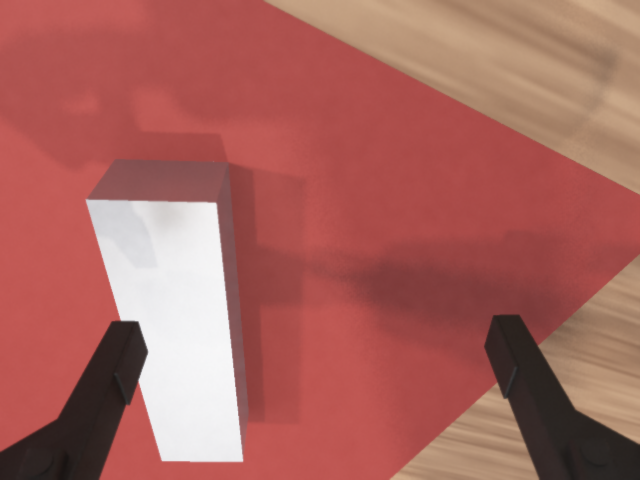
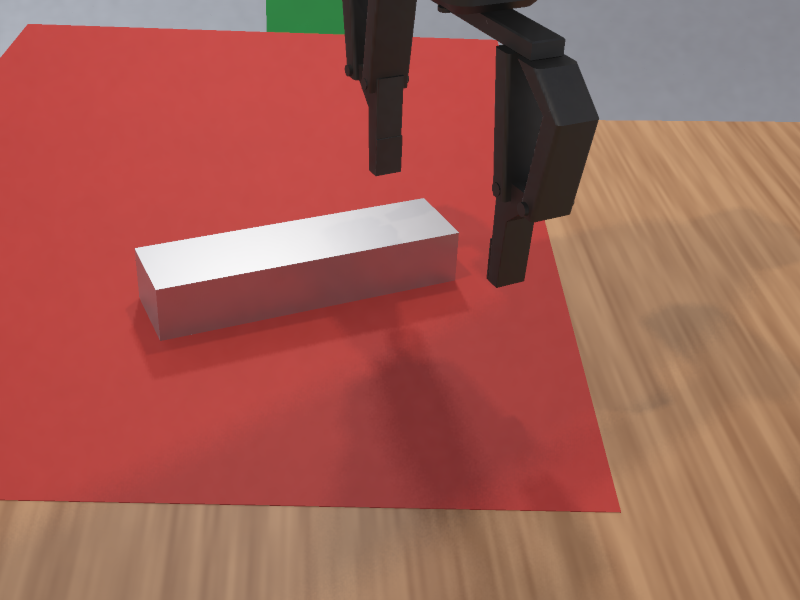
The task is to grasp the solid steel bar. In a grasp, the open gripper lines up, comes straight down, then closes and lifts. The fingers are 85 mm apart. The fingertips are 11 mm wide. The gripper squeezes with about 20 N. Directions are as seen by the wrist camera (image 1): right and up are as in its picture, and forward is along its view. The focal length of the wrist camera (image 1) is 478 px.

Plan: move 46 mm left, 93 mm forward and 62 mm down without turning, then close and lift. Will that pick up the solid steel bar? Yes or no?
No

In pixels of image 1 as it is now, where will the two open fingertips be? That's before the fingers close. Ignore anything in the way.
[118, 435] and [311, 432]

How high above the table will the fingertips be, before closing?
7 mm
